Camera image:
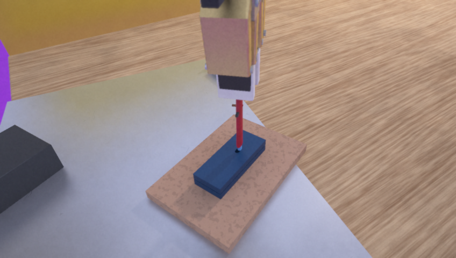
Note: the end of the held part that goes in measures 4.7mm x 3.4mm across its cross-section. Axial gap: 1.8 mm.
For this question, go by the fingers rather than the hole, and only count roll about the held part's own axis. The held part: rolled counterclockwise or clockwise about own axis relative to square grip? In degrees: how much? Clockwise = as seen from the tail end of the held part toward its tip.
Unclear from this view: somewhere between 15° clockwise and 48° counterclockwise. I'd look again from closer, or from another side.
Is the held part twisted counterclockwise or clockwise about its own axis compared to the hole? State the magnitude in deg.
Unclear from this view: somewhere between 7° counterclockwise and 70° counterclockwise. I'd look again from closer, or from another side.
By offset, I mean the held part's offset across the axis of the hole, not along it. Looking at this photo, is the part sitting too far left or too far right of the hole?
It's sitting too far right.
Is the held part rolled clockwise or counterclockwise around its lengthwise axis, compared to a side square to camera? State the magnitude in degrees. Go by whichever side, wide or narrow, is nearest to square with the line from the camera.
Unclear from this view: probably between 59° clockwise and 4° counterclockwise. A closer look or another angle would help.
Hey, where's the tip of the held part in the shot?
(239, 148)
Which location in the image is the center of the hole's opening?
(237, 150)
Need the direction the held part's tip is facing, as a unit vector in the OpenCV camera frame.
[0.03, 0.77, 0.64]
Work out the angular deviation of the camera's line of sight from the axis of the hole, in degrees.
46°
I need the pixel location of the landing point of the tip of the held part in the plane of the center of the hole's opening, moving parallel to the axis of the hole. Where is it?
(239, 150)
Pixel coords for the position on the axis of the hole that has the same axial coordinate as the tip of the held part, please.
(237, 149)
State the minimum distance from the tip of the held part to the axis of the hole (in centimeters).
0.2 cm
